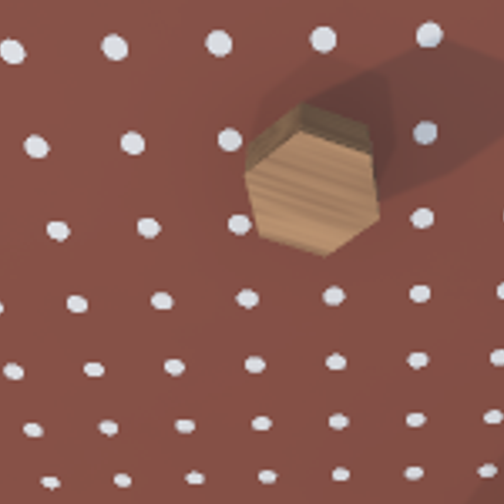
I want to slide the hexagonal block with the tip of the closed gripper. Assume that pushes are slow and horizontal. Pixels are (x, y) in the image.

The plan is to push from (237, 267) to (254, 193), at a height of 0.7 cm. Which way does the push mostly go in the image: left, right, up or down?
up

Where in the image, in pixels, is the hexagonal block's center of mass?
(313, 181)

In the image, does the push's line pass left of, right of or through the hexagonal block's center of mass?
Left of it

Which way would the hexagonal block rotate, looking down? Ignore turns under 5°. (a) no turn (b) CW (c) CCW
b
